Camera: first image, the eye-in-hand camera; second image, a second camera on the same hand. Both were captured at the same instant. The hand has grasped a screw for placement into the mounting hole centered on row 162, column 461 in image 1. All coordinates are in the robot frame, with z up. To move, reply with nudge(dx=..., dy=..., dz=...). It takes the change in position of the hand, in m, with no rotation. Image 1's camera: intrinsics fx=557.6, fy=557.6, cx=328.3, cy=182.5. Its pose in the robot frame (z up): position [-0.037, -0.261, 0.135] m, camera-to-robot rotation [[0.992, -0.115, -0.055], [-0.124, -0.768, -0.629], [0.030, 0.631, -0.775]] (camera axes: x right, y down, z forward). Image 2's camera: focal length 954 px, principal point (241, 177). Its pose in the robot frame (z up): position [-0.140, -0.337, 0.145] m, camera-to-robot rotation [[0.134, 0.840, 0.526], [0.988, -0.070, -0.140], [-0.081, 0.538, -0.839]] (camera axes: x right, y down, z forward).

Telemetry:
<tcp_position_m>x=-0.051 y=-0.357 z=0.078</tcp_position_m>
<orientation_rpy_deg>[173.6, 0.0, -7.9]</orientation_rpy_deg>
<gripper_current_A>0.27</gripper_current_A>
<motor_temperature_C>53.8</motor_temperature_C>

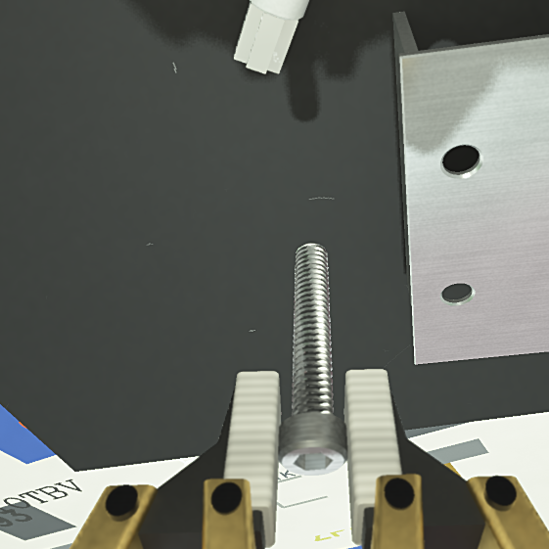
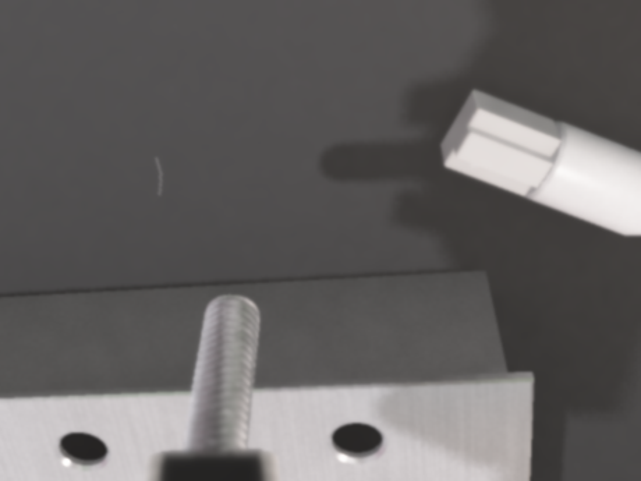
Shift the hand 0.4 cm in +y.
nudge(dx=0.000, dy=0.004, dz=0.000)
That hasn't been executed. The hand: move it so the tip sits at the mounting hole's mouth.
nudge(dx=0.038, dy=0.015, dz=-0.009)
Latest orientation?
[173.6, 0.0, -7.9]
